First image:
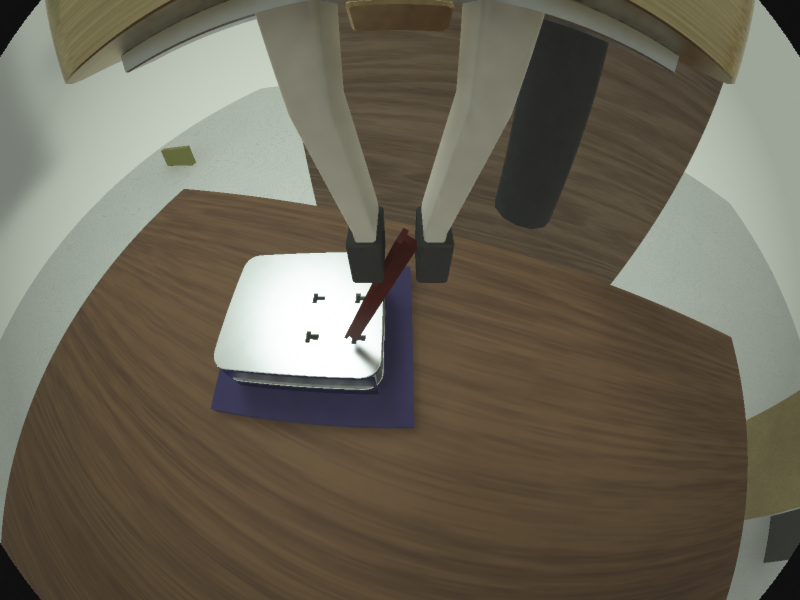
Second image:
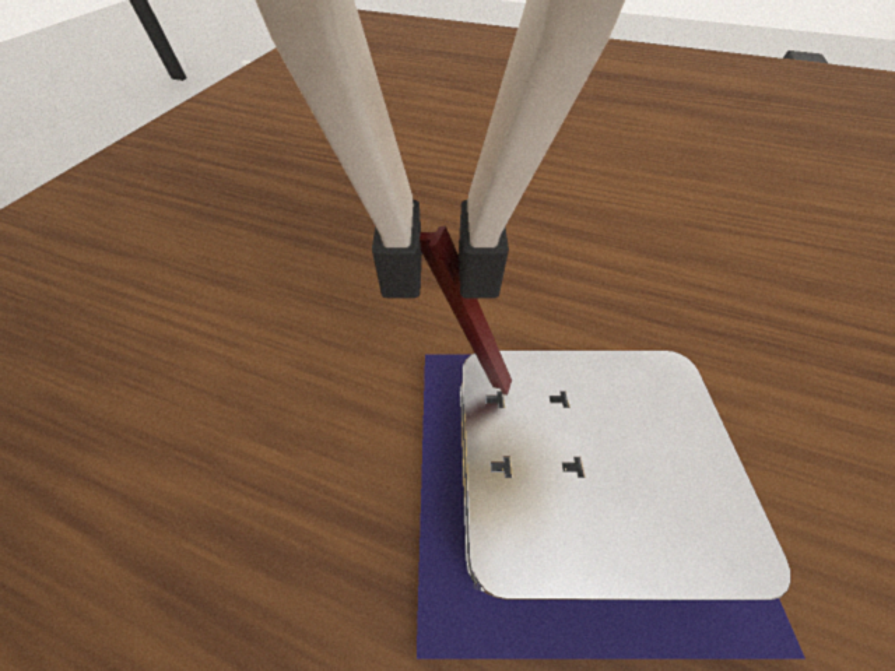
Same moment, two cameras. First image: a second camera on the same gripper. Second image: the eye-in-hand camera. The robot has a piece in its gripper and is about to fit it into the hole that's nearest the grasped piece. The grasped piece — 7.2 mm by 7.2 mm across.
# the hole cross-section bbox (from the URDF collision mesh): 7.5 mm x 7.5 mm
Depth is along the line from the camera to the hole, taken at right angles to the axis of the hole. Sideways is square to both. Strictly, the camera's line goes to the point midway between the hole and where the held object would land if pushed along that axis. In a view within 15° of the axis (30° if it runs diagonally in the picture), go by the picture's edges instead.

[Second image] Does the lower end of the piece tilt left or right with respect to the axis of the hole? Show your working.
Lower end at (501, 386)
50 mm back along its center line: (466, 312)
If it were straight, that would be at (524, 316)
The difference has a component of 57.2 px left
At about 3.2 px/mm, that's 57.2 / 3.2 = 17.9 mm
Its rear end leans asin(17.9 / 50) = 21° that way, so its lower end points right
Answer: Right

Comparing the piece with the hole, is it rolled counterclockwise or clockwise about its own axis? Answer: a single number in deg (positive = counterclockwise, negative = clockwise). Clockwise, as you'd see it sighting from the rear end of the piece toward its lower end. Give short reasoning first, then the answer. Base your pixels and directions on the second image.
Across its lower end, its midline runs from (493, 384) to (510, 387)
Matched to the hole, that would run from (493, 387) to (510, 384)
So it's rolled about 22° clockwise
Answer: -22

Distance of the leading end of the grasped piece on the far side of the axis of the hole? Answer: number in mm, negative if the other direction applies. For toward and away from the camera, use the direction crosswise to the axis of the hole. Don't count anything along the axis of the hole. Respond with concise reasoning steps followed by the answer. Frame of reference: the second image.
The second image: lower end at (501, 386), hole at (494, 399)
The first image: lower end at (352, 335), hole at (358, 337)
Let g be the gap along the axis, d the offset away from the second image's camera, and s the offset to the right in the second image
s ≈ 1.2 mm
In the second image it looks 6.1 mm out along the axis: 0.42 g + 0.91 d - 0.01 s = 6.1
In the first image it looks 1.8 mm out along the axis: 0.48 g - 0.69 d + 0.54 s = 1.8
Solving: g = 7.2 mm, d = 3.4 mm
Answer: 3.4

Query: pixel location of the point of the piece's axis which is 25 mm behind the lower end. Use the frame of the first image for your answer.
(363, 316)

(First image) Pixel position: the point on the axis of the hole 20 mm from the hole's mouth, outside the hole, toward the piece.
(354, 319)

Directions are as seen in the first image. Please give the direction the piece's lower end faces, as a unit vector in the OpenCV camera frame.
[-0.35, 0.47, 0.81]

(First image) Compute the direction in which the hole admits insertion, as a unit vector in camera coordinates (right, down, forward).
[0.00, 0.58, 0.82]

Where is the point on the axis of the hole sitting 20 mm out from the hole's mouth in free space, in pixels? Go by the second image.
(501, 378)

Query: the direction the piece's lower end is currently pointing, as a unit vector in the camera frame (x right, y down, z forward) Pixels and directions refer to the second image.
[0.35, 0.61, 0.71]

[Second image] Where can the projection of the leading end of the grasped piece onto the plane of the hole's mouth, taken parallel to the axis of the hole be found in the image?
(499, 393)

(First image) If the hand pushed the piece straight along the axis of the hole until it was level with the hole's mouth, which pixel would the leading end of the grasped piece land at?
(354, 341)

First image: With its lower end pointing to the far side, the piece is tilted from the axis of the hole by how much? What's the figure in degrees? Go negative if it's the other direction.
11

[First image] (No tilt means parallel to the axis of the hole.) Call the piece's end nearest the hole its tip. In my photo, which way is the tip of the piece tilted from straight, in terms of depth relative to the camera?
Away from the camera
